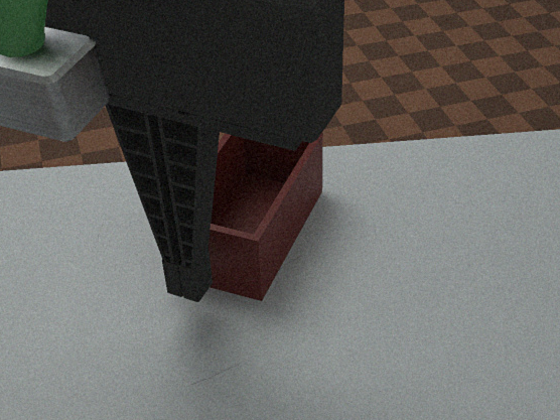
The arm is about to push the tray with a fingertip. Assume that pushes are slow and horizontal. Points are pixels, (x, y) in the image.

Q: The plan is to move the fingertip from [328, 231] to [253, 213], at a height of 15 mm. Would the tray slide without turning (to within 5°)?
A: Yes.
